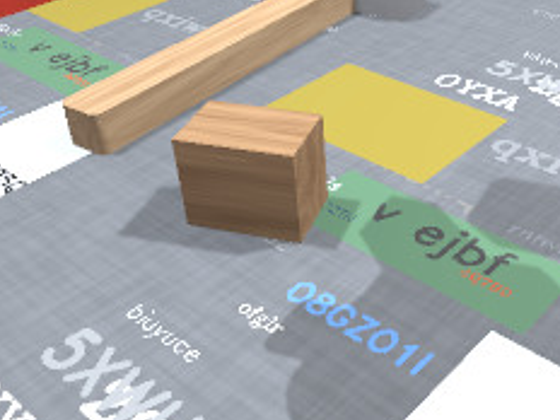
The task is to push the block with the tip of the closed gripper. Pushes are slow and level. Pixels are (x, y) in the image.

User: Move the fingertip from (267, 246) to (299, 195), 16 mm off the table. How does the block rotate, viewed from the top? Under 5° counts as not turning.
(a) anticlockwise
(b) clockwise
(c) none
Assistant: a
